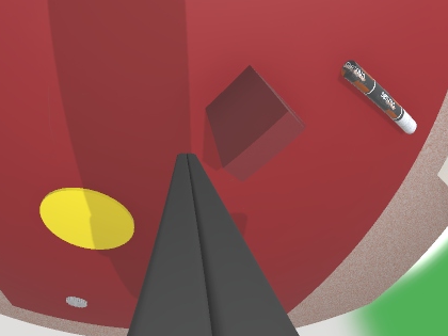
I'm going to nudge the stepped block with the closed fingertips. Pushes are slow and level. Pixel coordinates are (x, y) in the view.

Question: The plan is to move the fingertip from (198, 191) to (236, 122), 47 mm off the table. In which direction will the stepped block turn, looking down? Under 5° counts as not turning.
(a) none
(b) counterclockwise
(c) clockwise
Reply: c

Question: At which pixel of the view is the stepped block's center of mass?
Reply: (254, 120)

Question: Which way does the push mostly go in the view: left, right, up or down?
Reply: up
